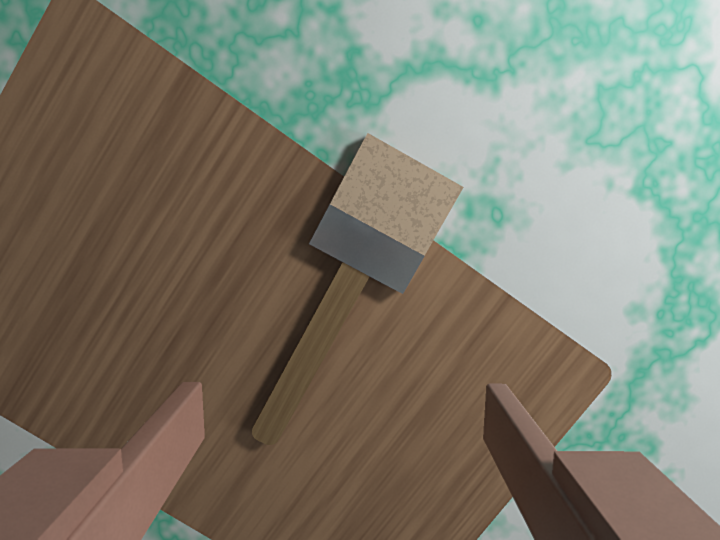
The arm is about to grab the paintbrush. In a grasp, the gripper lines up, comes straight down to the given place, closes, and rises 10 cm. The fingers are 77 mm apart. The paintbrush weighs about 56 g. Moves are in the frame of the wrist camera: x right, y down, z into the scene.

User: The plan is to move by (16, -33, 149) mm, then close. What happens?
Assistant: It's held firmly, and lifts cleanly.
